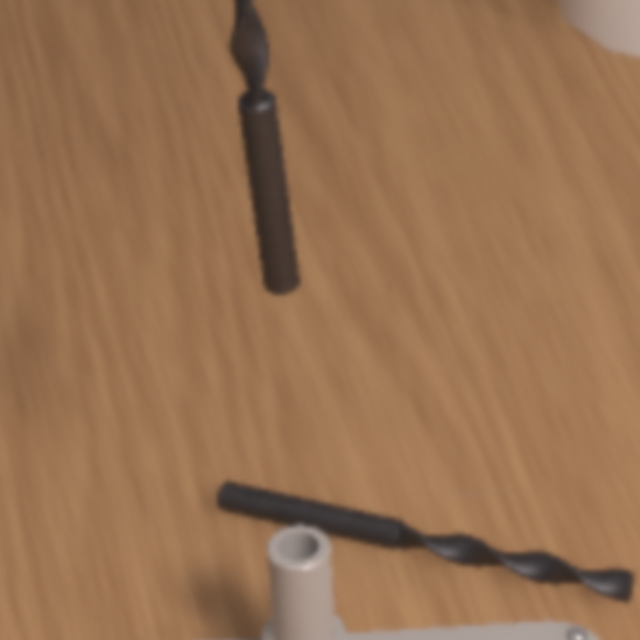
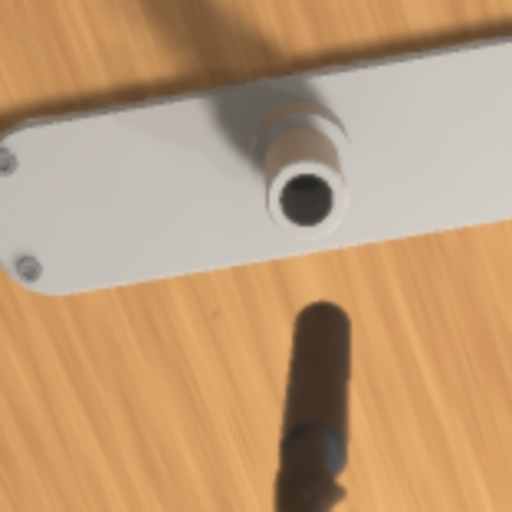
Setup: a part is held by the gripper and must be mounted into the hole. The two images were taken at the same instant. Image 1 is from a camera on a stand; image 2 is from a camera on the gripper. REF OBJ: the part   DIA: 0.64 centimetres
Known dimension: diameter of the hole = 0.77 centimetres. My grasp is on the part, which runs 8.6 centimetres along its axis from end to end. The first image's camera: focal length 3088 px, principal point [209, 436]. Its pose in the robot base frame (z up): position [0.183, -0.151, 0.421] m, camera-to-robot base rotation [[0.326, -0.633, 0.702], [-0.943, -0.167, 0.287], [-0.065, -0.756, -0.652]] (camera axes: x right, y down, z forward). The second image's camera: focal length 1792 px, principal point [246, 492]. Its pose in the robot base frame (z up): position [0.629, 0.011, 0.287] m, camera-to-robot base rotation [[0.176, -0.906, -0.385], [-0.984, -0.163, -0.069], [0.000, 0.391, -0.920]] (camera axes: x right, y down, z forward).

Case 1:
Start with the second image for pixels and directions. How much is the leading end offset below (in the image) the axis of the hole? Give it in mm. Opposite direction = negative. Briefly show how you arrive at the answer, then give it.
Leading end at [322, 326], hole at [306, 200]
Gap along the axis ≈ 59.7 mm
Pushed straight in, it lands at [306, 197]
Its miss has a component of 2.7 px up in the image
Scale that way ≈ 6.97 px/mm
Offset = 2.7 / 6.97 = 0.4 mm
Answer: -0.4
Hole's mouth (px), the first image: [298, 546]
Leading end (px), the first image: [282, 286]
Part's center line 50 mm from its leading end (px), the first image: [247, 37]
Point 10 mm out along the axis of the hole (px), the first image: [295, 505]
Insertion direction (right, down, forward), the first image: [0.06, 0.76, 0.65]
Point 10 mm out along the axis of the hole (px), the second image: [308, 217]
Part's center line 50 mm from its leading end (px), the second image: [309, 506]
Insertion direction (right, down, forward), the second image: [0.00, -0.39, 0.92]
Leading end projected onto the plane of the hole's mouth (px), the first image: [298, 544]
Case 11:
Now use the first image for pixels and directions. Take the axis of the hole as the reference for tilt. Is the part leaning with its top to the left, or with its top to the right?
Top to the left
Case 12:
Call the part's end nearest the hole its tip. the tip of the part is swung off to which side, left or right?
right
